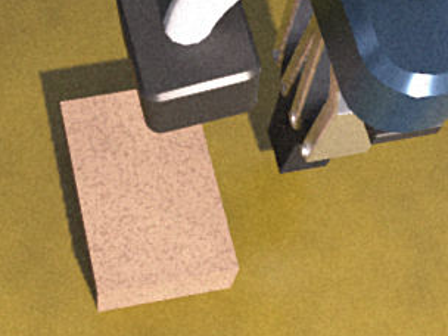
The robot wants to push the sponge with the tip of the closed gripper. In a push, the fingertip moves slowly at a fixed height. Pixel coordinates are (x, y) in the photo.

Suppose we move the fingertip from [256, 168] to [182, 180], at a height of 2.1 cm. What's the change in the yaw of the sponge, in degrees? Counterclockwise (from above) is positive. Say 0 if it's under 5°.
0
